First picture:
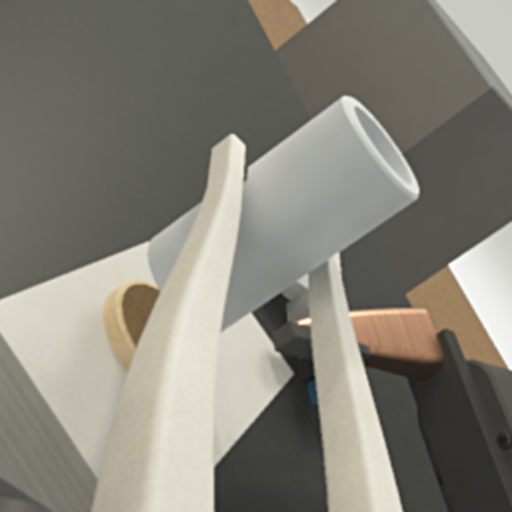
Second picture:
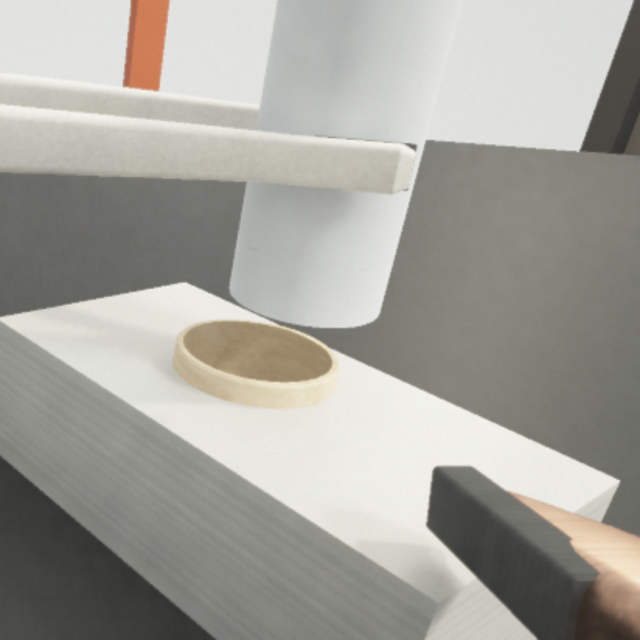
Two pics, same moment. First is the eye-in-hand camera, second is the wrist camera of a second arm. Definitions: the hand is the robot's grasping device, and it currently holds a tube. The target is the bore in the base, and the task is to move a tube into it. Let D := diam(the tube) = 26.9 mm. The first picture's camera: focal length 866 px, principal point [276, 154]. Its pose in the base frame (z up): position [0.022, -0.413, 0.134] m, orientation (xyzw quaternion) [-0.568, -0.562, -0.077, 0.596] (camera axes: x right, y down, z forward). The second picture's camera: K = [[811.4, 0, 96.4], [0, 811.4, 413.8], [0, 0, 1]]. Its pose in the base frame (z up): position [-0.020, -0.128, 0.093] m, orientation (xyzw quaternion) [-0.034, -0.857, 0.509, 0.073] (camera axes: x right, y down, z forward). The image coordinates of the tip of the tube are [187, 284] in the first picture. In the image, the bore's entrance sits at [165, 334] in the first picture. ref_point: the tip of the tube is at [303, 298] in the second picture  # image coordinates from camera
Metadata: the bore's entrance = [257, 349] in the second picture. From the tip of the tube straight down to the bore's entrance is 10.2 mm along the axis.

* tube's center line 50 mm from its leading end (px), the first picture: [360, 161]
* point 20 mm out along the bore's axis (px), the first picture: [230, 286]
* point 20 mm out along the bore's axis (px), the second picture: [278, 244]
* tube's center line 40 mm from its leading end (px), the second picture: [354, 59]
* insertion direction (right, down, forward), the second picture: [-0.09, 0.88, 0.47]
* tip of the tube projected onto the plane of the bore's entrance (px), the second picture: [291, 349]
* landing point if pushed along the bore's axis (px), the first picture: [155, 308]
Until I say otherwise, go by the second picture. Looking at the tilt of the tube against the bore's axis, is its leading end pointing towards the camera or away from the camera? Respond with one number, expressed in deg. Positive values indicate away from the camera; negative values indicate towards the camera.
1
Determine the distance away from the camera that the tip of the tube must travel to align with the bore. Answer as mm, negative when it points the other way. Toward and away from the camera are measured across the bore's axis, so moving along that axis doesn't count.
-3.2
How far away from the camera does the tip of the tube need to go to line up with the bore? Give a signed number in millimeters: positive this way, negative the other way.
-3.2
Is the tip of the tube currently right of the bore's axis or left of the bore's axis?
right
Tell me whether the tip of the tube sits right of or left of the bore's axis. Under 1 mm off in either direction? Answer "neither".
right
